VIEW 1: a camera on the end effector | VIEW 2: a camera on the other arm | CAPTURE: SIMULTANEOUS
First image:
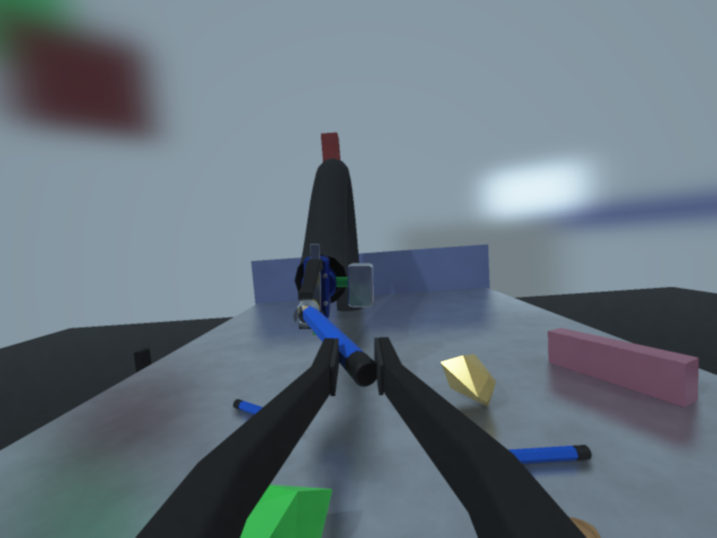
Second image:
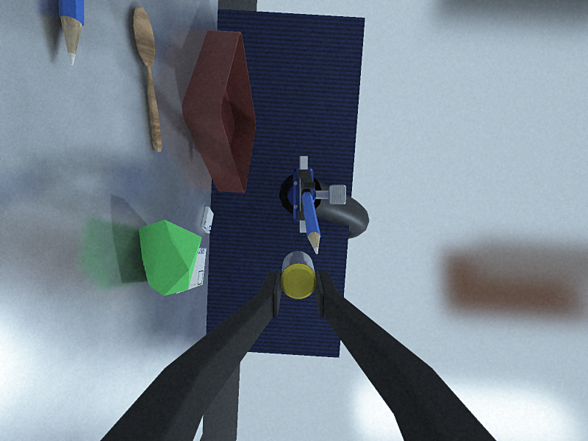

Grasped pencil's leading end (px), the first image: (302,306)
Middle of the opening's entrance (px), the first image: (305,316)
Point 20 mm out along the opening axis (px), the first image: (302,323)
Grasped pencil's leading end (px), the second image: (316,253)
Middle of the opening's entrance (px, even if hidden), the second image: (297,265)
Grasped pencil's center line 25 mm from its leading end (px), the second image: (313,235)
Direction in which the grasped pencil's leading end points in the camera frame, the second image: [0.04, 0.46, -0.89]
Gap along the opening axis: 23.2 mm
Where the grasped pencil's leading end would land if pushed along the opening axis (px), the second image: (320,263)
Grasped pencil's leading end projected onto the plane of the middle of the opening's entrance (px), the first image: (306,299)

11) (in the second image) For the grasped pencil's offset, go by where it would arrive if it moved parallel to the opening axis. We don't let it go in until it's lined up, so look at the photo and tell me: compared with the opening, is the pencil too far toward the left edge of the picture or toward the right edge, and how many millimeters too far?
Toward the right edge, 13.8 mm

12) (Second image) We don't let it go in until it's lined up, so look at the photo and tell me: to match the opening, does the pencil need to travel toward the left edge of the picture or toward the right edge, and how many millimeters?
Toward the left edge, 13.8 mm

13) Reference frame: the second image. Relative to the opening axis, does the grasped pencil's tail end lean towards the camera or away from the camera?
Towards

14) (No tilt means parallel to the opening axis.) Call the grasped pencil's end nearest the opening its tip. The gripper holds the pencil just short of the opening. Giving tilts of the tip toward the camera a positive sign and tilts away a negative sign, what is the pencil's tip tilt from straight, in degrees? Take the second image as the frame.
-19°
